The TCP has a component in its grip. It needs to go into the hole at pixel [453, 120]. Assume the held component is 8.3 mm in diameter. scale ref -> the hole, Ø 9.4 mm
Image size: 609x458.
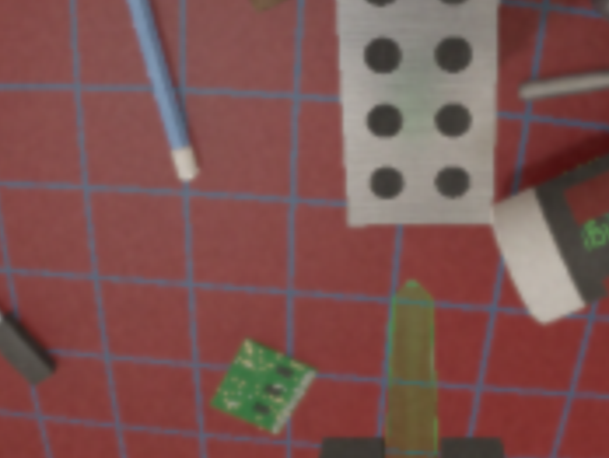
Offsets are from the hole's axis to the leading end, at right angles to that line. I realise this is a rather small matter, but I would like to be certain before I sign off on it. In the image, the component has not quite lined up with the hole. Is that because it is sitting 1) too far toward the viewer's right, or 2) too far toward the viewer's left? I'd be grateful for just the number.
2
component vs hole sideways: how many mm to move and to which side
11 mm, right
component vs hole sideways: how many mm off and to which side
11 mm, left
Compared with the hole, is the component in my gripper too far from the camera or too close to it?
It's too far from the camera.
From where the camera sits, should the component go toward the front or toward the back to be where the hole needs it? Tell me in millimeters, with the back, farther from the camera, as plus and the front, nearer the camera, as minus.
-21 mm
